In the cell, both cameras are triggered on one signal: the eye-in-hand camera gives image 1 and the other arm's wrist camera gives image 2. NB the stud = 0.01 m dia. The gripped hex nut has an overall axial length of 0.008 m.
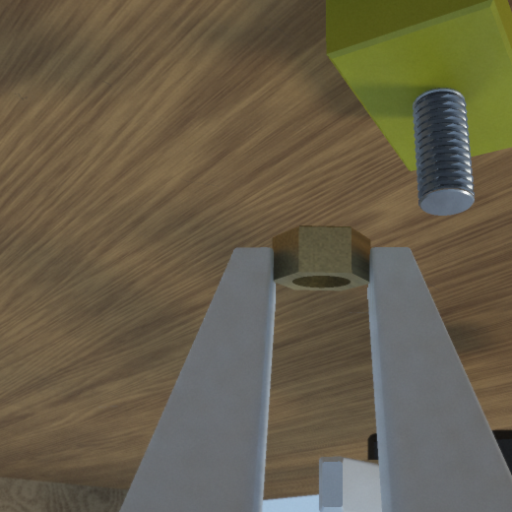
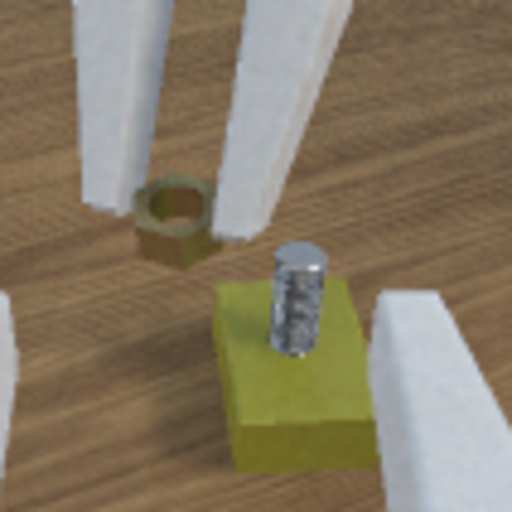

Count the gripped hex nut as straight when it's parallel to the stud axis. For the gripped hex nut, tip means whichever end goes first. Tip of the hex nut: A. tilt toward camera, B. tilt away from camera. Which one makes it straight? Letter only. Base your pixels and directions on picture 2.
A
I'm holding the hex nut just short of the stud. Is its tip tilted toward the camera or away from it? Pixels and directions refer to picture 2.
Away from the camera.
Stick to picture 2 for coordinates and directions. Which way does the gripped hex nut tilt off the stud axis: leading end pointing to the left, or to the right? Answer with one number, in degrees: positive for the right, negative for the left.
3
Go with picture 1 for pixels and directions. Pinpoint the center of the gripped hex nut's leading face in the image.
[321, 237]
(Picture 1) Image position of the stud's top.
[446, 203]
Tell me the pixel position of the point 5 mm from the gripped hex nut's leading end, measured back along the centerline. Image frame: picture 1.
[321, 263]
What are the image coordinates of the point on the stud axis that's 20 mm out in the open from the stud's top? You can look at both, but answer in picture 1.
[454, 309]
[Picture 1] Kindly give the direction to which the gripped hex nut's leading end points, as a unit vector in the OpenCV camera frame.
[0.02, -0.97, 0.22]
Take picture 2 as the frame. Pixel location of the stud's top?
[301, 255]
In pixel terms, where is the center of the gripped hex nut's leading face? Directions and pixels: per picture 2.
[179, 237]
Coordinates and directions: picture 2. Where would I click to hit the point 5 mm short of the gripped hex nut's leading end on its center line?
[178, 218]
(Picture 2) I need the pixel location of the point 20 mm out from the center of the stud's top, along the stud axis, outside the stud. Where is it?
[309, 166]
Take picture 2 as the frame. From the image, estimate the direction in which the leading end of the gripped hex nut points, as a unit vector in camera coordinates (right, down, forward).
[0.09, 0.65, 0.75]
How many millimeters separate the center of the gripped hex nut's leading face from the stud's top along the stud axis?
3.1 mm
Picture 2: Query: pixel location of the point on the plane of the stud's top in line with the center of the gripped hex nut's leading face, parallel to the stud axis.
[179, 250]
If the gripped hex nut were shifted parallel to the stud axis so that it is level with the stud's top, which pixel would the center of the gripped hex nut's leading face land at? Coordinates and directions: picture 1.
[321, 223]
